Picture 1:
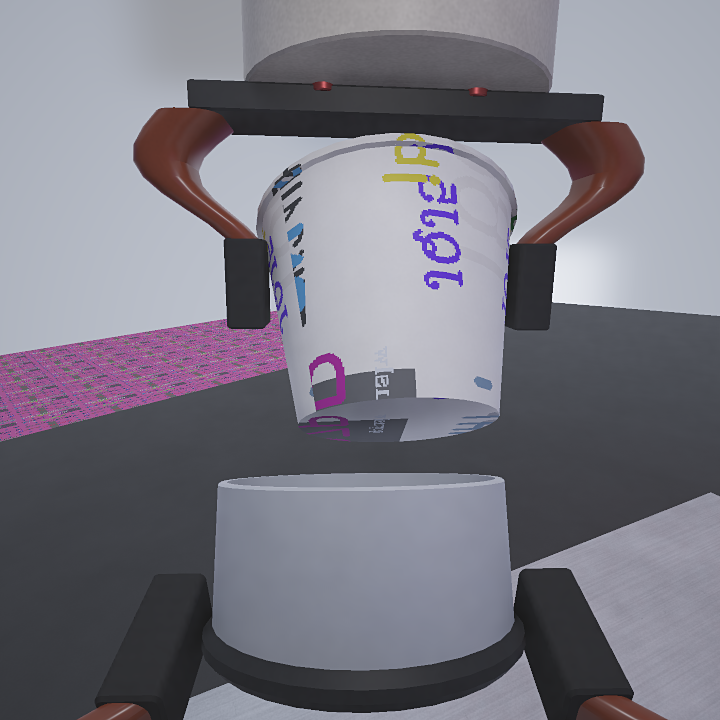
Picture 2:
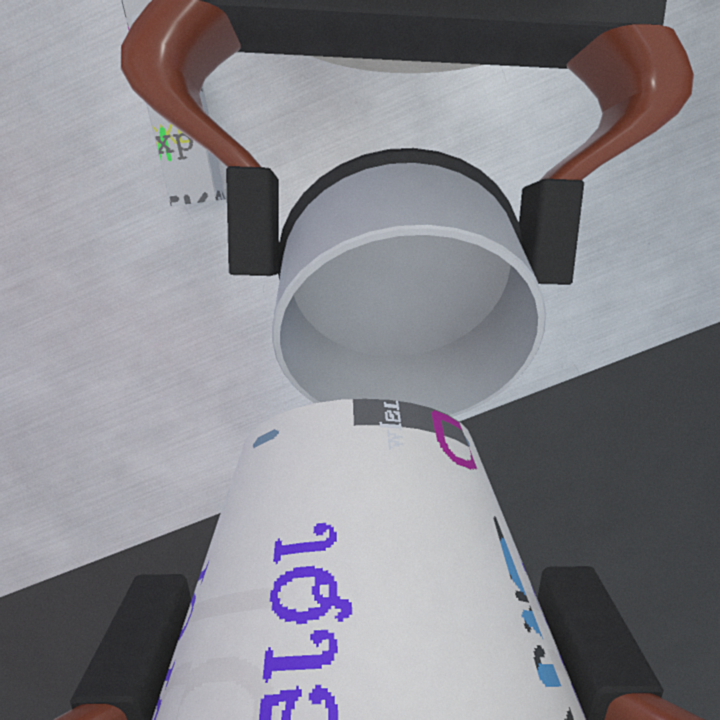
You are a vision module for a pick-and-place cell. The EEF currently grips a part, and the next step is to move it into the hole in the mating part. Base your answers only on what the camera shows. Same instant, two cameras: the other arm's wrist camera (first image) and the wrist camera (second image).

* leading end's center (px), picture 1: (397, 424)
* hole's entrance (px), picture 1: (361, 478)
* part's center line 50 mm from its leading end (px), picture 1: (386, 244)
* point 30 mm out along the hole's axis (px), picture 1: (359, 326)
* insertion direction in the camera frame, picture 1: [0.01, 0.98, -0.19]
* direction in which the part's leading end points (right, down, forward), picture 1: [0.04, 0.94, -0.34]
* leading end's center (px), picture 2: (358, 455)
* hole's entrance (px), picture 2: (407, 346)
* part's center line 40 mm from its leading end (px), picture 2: (365, 687)
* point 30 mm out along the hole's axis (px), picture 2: (424, 485)
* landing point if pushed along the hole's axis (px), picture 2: (357, 412)
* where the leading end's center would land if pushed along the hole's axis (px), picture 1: (399, 473)

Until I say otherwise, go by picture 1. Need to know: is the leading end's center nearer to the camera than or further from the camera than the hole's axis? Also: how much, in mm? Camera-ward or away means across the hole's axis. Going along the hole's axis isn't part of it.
further, 21.5 mm

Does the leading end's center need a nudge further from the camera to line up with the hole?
no

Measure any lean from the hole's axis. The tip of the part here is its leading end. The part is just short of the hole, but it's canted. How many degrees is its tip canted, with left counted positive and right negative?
-2°

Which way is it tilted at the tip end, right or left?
right

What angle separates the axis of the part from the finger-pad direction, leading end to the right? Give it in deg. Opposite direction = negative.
+1

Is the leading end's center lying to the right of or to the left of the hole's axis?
right

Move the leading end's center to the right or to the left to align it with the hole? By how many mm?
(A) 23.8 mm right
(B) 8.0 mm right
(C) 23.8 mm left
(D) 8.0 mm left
D

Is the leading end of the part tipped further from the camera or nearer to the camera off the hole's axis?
nearer
